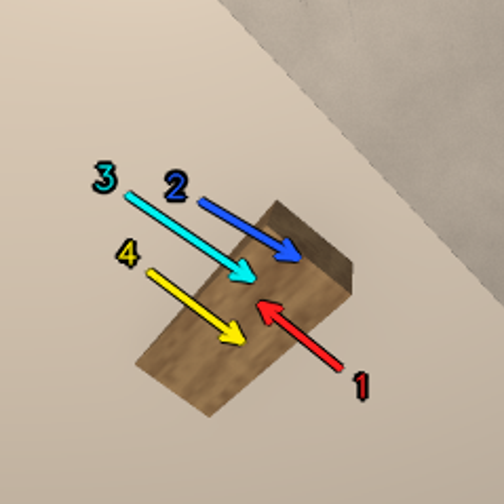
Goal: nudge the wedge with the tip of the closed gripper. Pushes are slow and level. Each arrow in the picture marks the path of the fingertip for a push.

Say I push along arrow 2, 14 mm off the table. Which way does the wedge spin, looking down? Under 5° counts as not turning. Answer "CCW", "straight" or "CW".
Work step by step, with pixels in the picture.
The push goes from (201, 201) to (296, 257).
In the picture, it goes mostly right.
The center of mass is at (257, 302).
The push's line passes above the center of mass.
Pushing right, above the center of mass, turns it clockwise.
Answer: CW
